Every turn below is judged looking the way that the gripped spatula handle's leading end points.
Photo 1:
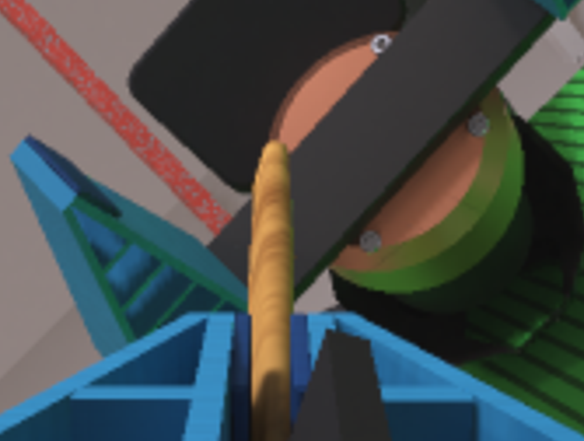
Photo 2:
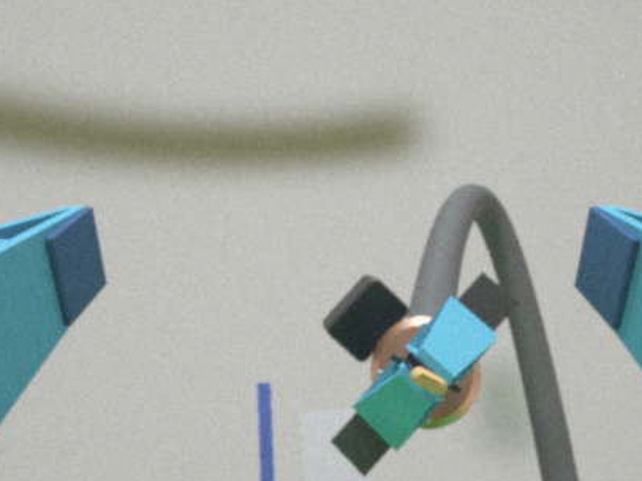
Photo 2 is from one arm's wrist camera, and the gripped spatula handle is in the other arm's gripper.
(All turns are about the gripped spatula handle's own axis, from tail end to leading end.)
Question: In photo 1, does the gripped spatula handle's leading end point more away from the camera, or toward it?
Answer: away
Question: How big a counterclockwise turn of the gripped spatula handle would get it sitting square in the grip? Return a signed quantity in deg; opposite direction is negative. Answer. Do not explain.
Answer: +16.5
